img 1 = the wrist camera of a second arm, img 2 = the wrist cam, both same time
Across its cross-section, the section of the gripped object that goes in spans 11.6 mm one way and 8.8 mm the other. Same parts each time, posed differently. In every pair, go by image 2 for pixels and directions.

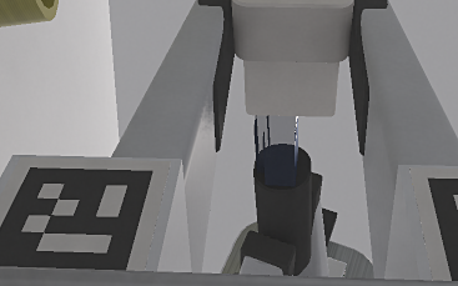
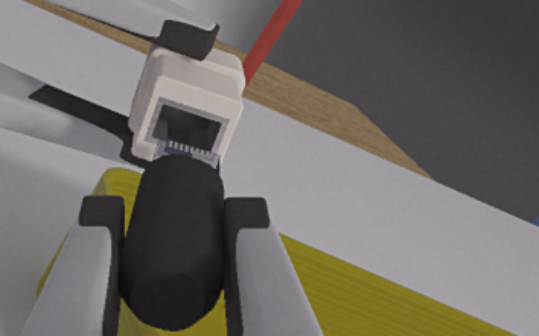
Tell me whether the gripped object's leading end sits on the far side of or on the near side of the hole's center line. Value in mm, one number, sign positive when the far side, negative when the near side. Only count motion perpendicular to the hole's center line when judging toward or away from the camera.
2

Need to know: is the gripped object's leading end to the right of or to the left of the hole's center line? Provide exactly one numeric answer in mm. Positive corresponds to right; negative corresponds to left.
0

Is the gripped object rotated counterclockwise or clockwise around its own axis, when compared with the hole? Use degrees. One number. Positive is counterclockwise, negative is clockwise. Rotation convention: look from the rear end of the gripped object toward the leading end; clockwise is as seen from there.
3

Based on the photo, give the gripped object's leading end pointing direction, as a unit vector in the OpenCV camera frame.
[0.09, -0.44, 0.89]

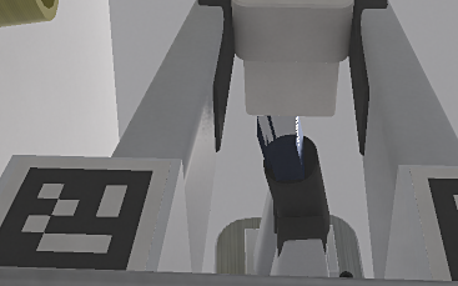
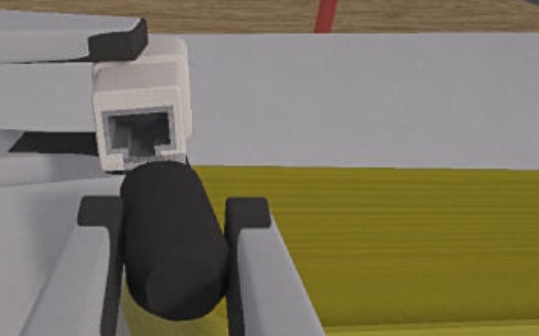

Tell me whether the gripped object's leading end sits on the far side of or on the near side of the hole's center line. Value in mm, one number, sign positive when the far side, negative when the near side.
1

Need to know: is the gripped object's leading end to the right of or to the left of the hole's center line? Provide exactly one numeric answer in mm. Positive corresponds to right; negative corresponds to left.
4

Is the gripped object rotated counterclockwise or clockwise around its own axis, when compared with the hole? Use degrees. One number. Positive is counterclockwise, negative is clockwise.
-1

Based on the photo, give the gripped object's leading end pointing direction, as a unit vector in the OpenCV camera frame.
[-0.05, -0.38, 0.92]

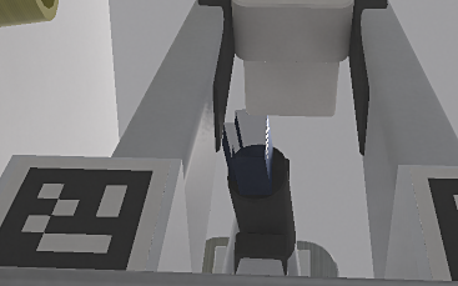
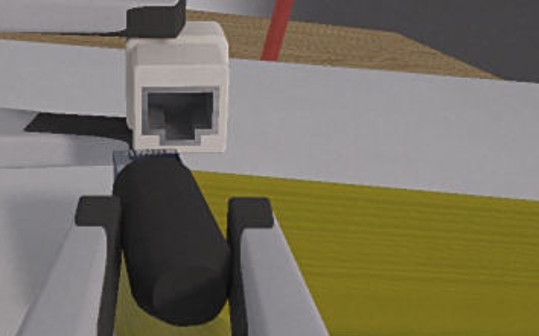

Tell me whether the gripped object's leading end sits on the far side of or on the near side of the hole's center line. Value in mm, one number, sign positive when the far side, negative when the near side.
7

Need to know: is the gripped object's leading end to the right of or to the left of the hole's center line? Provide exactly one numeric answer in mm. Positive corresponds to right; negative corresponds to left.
-8

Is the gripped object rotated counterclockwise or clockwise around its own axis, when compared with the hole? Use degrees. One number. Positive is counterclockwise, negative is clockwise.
0

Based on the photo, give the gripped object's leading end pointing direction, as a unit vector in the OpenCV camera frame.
[-0.10, -0.42, 0.90]
